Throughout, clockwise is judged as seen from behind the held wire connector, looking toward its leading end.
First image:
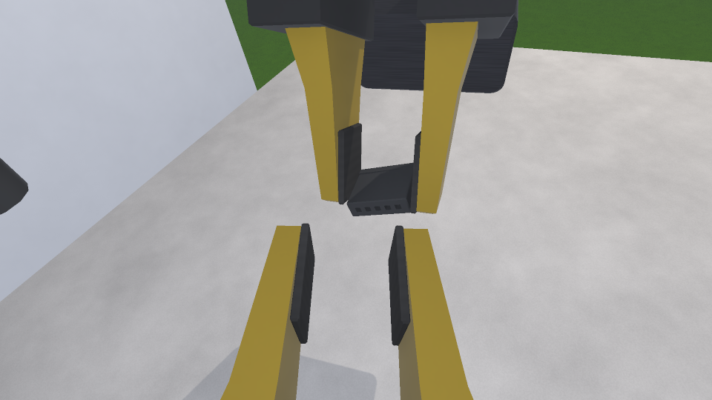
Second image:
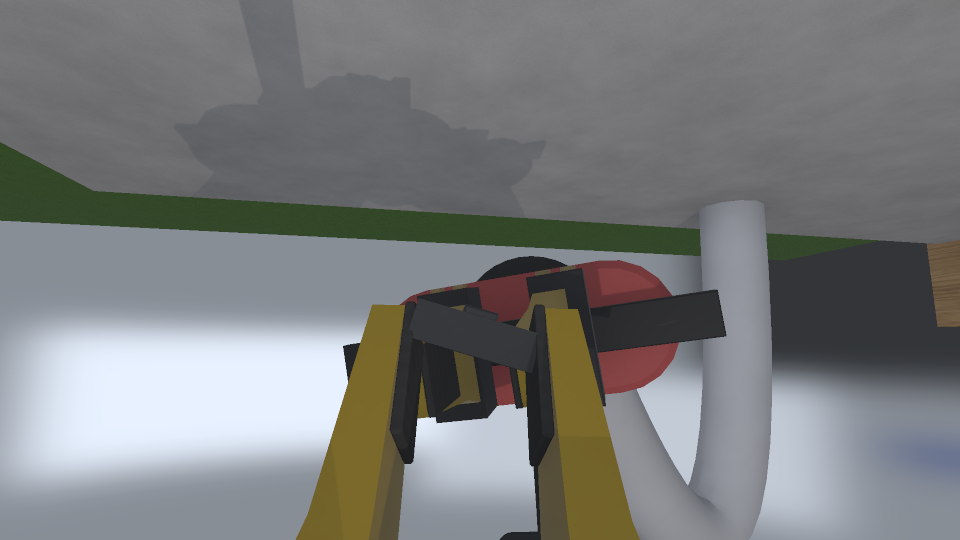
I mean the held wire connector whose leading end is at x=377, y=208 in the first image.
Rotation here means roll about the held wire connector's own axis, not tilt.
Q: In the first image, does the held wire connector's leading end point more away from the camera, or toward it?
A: Toward

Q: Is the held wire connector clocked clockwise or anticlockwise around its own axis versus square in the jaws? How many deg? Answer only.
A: 15 degrees clockwise
